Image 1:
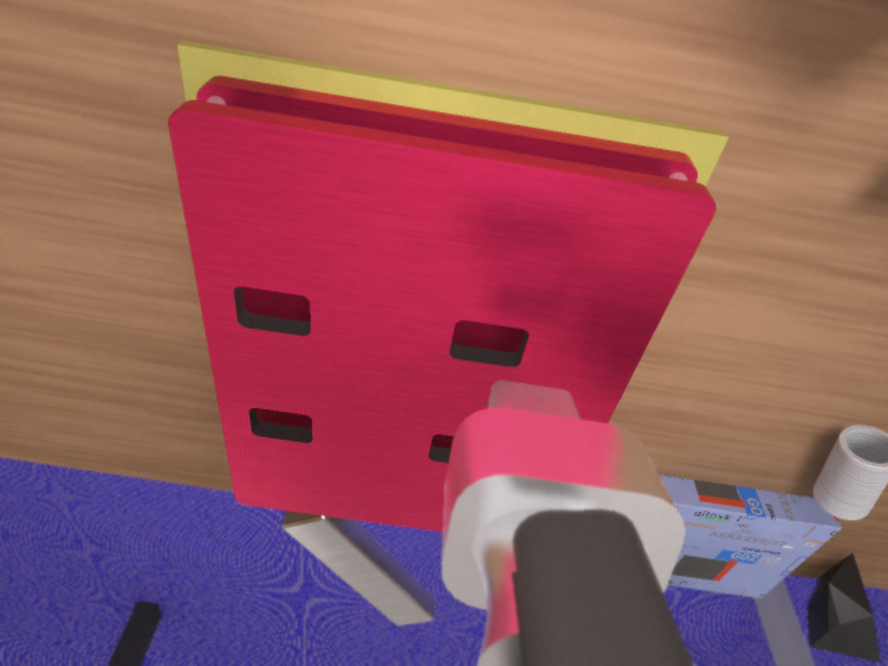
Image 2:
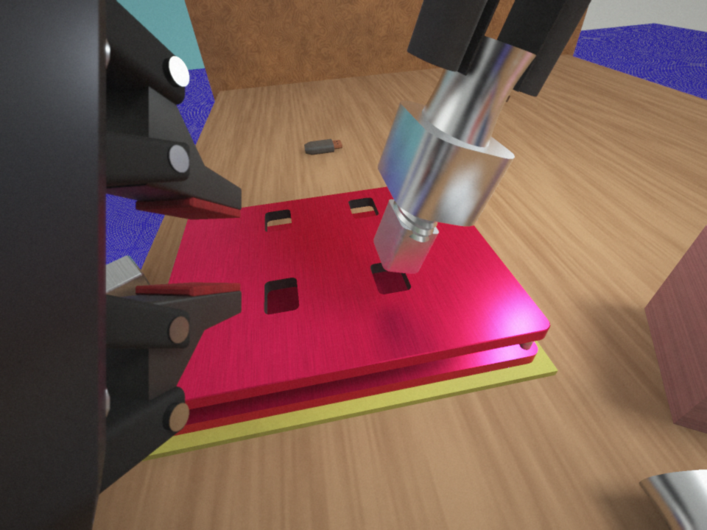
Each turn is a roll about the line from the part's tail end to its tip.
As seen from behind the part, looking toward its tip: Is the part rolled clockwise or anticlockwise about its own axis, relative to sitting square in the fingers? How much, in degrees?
clockwise, 10 degrees
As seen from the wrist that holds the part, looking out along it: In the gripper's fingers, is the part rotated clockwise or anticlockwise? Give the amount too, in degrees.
clockwise, 10 degrees
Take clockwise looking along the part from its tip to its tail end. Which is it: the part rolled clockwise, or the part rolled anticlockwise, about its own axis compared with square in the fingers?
anticlockwise
